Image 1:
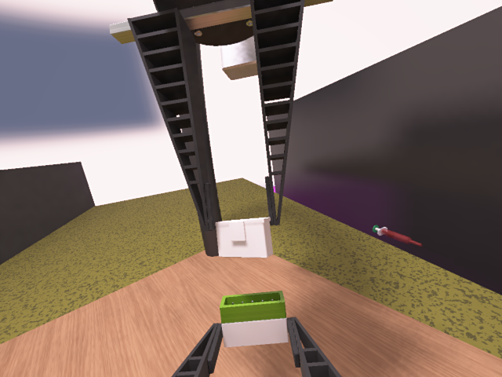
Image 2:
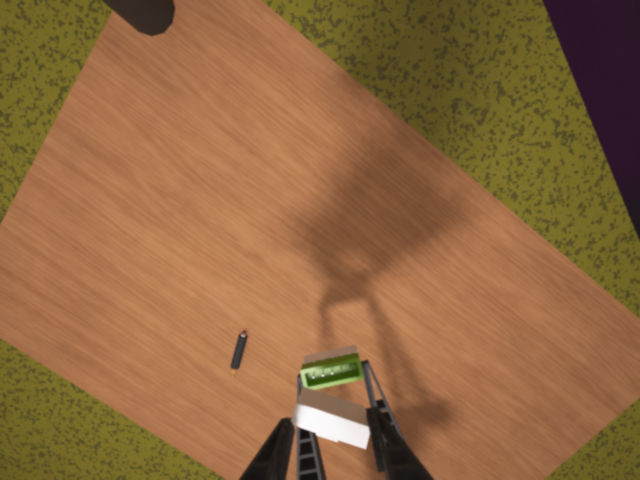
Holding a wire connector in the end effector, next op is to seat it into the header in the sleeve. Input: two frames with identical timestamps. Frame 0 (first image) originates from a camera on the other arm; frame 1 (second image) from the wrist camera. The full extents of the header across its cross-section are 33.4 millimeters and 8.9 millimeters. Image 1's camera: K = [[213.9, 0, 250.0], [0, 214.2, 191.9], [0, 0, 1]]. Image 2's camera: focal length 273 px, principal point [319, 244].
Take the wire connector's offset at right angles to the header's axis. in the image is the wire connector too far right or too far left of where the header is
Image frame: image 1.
too far left

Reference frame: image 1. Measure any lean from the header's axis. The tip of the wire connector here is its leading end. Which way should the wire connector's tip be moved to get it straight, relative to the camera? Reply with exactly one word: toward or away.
away

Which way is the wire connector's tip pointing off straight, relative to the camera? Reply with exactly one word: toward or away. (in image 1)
toward

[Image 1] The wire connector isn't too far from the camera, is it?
No, it isn't.

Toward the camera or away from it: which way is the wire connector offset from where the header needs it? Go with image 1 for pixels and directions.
Toward
